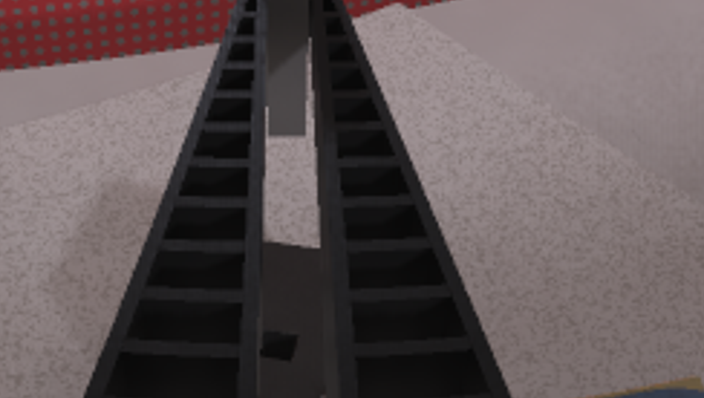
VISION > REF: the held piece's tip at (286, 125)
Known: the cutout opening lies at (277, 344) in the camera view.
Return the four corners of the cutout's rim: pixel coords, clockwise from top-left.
(264, 328), (298, 334), (291, 360), (256, 354)
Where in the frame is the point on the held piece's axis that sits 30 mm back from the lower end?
(287, 20)
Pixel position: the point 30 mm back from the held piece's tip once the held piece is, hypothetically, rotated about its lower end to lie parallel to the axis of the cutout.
(287, 20)
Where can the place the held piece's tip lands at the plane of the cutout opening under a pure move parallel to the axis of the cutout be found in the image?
(281, 322)
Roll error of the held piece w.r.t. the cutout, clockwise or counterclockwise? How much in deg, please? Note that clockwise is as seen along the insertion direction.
Unclear from this view: probably between 14 degrees clockwise and 15 degrees counterclockwise. A closer look or another angle would help.
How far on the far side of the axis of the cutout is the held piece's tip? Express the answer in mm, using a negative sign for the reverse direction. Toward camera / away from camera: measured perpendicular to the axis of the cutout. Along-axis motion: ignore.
8.2
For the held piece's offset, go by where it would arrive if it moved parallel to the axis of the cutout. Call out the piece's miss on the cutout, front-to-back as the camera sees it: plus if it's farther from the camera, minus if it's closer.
+8.2 mm
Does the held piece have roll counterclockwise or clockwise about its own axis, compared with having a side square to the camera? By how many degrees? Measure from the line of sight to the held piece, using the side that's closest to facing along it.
Unclear from this view: probably between 23 degrees clockwise and 6 degrees counterclockwise. A closer look or another angle would help.
